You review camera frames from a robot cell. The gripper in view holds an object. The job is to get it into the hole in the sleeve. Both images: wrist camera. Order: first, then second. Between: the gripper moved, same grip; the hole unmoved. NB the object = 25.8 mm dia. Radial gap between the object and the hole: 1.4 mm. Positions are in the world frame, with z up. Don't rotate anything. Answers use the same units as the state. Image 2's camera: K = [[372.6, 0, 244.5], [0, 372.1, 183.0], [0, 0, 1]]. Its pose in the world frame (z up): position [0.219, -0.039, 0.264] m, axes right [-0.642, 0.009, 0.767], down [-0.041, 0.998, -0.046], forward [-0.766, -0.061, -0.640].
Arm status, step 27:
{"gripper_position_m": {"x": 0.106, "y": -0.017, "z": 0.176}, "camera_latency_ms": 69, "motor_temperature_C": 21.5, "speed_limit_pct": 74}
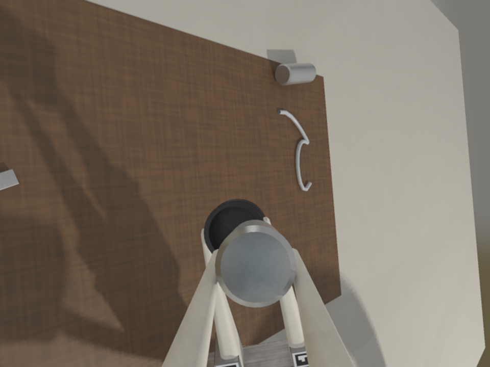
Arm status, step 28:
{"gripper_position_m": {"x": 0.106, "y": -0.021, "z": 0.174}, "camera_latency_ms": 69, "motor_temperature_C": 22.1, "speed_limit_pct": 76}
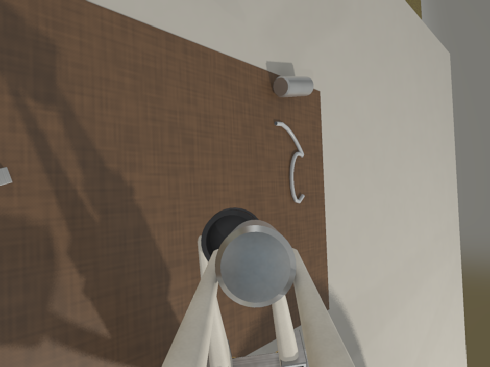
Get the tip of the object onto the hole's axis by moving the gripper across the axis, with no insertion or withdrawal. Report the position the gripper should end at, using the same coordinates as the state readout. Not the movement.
{"x": 0.114, "y": -0.022, "z": 0.164}
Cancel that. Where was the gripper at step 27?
{"x": 0.106, "y": -0.017, "z": 0.176}
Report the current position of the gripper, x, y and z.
{"x": 0.106, "y": -0.021, "z": 0.174}
